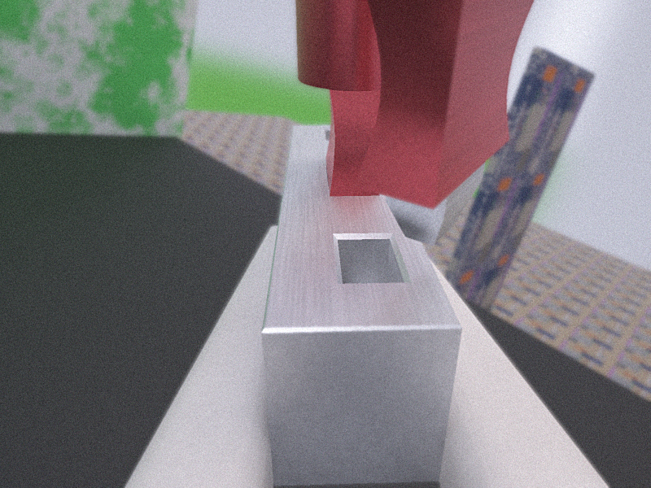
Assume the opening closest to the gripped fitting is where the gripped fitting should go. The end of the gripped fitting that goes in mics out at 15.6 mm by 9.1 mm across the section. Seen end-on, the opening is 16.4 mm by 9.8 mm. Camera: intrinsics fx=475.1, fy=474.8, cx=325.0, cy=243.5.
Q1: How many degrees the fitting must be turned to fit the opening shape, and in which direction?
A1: 36.4° counterclockwise
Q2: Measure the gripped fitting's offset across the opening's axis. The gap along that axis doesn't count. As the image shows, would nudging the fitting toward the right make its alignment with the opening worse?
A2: Yes
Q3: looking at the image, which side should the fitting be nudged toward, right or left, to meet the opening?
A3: left
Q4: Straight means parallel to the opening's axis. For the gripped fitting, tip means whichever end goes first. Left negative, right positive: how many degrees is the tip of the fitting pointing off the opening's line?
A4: -1.6°
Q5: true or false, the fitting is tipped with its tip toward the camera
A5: false
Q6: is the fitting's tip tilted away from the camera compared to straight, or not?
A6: yes
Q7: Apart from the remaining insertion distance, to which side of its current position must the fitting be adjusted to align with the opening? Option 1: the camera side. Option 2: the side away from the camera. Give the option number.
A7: 2
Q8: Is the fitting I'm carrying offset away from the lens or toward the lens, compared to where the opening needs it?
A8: It's offset toward the lens.
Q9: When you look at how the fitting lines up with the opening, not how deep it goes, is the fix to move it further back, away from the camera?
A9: Yes
